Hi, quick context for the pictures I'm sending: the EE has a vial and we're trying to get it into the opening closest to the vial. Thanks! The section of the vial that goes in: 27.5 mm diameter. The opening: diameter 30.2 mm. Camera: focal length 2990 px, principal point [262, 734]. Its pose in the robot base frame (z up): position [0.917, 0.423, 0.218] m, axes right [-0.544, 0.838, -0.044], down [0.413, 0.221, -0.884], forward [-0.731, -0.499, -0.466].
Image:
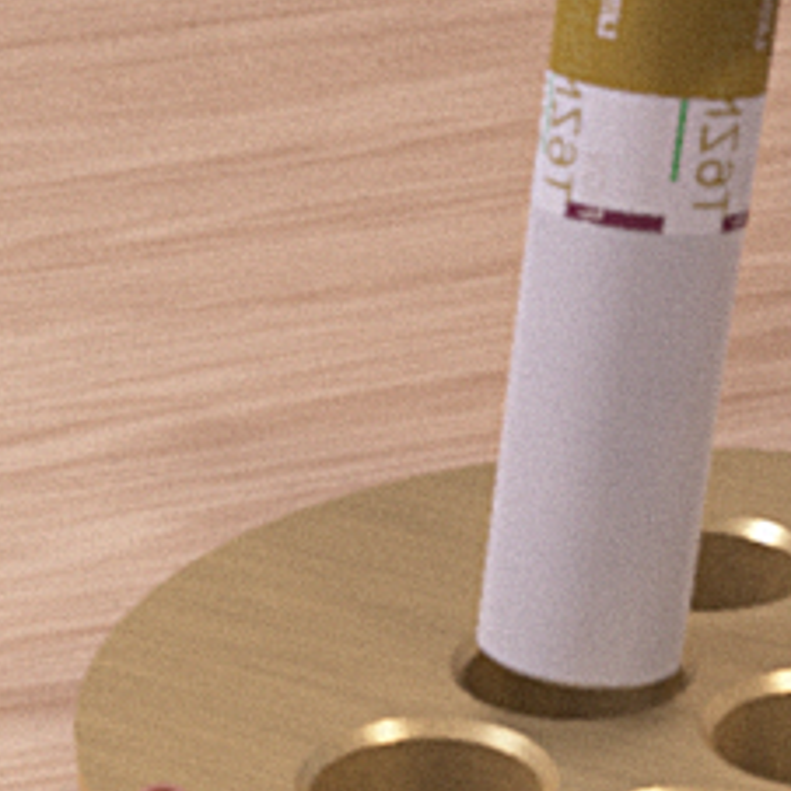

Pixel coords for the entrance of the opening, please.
[573, 663]
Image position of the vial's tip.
[577, 654]
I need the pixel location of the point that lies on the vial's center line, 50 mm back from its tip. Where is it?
[627, 291]
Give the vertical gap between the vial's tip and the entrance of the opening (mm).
3.0 mm
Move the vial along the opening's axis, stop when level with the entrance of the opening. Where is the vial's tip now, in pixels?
[577, 674]
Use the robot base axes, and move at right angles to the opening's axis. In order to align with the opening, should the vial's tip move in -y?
Yes
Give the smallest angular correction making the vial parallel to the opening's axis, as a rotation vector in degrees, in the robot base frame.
[3, 9, 0]
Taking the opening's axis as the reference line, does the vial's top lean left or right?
Right
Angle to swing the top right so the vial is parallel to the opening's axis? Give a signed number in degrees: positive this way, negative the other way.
-7
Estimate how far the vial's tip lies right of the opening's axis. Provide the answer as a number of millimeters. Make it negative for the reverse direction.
0.6
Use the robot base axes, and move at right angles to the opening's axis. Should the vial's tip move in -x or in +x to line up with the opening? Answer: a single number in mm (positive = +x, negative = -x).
-2.7
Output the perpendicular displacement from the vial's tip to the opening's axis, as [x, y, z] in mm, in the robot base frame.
[-2.7, -2.1, 0.0]
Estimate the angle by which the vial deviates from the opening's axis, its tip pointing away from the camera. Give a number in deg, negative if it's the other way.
-7
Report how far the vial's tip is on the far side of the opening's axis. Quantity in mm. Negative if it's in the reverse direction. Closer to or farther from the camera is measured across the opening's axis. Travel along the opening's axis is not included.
-3.4
